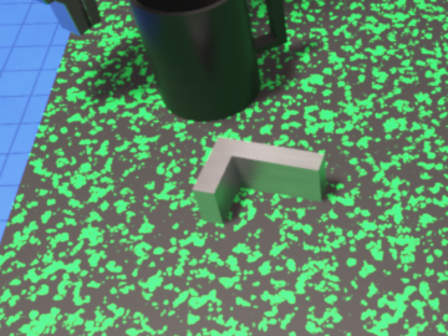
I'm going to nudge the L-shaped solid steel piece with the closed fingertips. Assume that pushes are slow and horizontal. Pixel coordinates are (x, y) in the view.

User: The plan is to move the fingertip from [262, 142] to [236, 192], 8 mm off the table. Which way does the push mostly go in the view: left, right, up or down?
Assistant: down

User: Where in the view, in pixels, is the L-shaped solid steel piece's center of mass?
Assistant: [254, 175]

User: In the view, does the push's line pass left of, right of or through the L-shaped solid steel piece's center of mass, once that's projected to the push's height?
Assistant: Left of it

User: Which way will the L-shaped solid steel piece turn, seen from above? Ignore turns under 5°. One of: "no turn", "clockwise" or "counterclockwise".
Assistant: counterclockwise
